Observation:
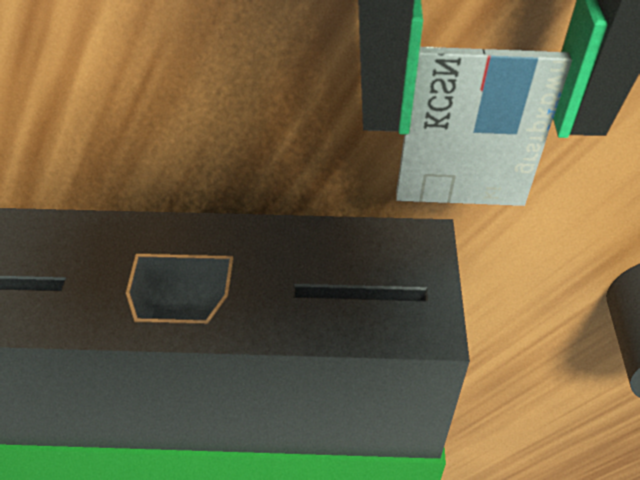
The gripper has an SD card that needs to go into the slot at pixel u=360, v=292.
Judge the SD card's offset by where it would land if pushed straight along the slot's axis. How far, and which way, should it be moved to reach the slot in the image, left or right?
15.9 mm left
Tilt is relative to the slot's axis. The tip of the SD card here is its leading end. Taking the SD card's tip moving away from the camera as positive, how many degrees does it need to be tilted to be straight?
2°
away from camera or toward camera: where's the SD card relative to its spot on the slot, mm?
away from camera, 17.3 mm
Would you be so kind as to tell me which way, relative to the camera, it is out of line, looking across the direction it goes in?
Away from the camera
